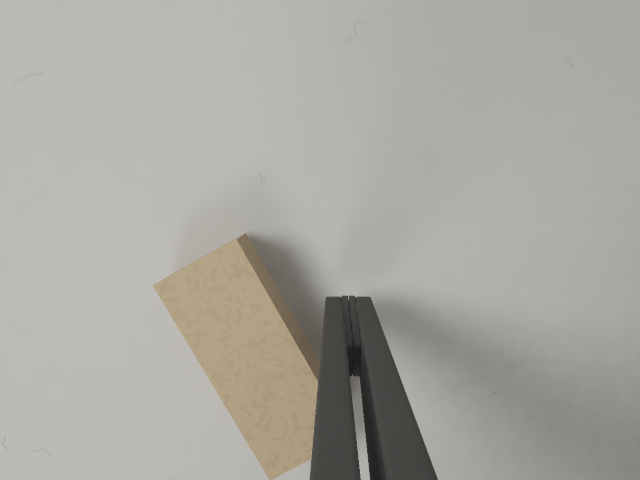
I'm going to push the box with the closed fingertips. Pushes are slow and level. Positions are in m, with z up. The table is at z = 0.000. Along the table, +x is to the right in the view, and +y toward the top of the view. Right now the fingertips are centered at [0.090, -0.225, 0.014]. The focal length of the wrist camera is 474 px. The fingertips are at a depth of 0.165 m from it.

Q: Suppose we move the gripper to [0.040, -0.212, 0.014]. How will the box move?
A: It slides, and turns counterclockwise by about 30° (seen from above).
